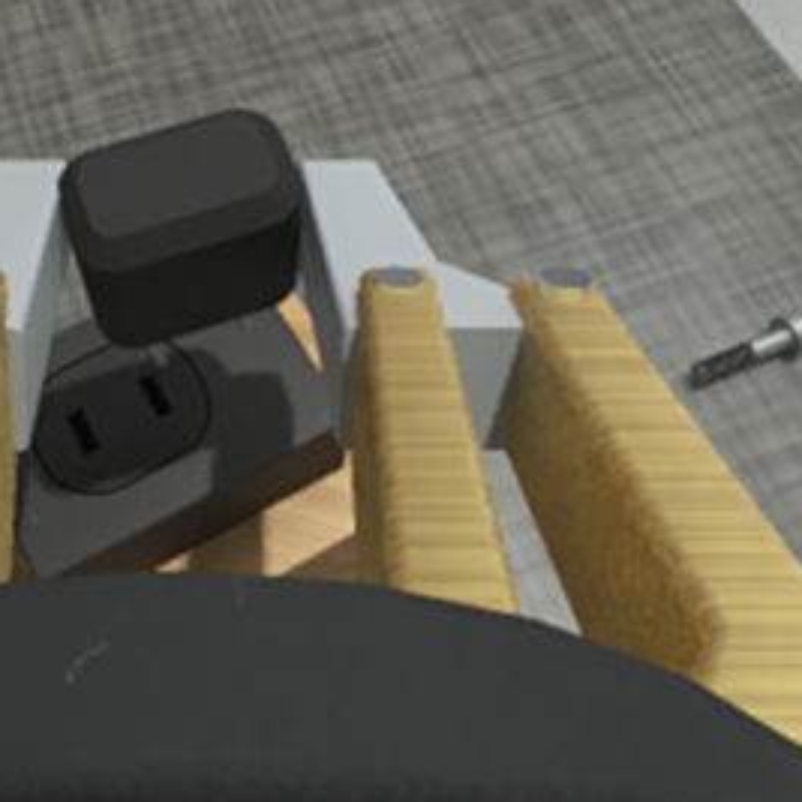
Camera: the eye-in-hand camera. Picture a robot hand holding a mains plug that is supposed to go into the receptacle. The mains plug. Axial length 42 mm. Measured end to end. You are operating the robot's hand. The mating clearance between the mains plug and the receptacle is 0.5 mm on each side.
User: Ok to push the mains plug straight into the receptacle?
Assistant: Not yet. Roll the mains plug 10 degrees counterclockwise, as seen from its top. Shift the mains plug 13.9 mm left and 0.9 mm closer to the camera. Then push it straight in.

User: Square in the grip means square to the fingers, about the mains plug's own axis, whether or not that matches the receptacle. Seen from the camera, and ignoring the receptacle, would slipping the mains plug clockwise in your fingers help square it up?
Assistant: Yes

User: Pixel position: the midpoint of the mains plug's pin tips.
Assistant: [198, 333]

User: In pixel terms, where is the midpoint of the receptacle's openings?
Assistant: [118, 412]

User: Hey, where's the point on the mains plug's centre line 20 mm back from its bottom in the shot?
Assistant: [189, 267]

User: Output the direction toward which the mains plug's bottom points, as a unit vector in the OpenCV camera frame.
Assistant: [0.07, 0.52, 0.85]

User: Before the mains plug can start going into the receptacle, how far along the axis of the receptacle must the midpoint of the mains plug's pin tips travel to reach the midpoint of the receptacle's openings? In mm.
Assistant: 20.1 mm

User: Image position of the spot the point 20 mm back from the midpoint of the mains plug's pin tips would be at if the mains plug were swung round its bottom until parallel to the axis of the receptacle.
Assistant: [192, 263]

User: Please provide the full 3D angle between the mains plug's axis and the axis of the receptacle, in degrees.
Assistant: 2
